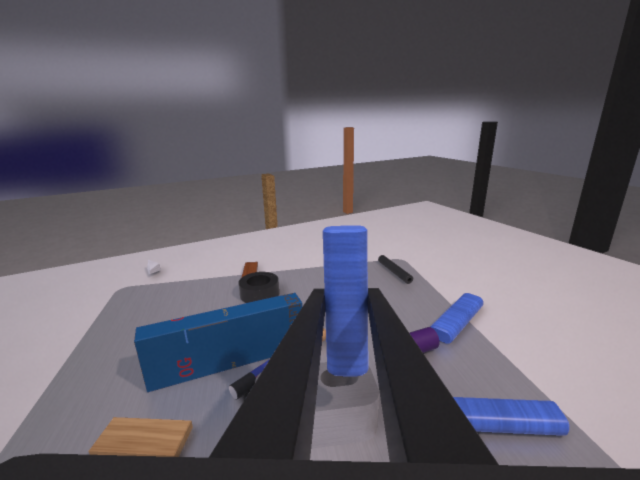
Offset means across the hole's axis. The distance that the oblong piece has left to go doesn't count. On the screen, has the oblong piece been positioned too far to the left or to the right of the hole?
It has been positioned too far to the right.
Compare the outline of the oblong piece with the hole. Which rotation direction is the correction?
Counterclockwise
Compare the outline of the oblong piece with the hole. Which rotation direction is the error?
Clockwise
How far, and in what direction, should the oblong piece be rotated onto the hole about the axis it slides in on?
11 degrees counterclockwise
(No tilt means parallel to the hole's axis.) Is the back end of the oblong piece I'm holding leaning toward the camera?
No.
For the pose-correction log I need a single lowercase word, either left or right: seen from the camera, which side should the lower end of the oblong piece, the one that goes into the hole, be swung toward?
left
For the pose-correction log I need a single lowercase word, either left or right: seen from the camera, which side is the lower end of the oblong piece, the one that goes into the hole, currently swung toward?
right
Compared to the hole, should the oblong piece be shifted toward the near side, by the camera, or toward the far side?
Toward the far side, 29 mm.
